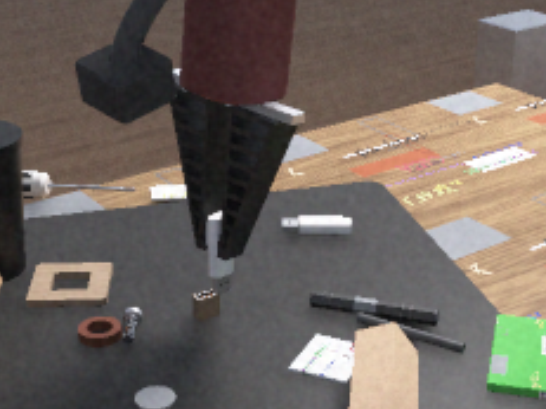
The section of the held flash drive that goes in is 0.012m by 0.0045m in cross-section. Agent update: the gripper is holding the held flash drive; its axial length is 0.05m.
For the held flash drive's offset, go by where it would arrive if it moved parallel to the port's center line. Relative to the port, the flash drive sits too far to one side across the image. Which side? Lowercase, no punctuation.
right
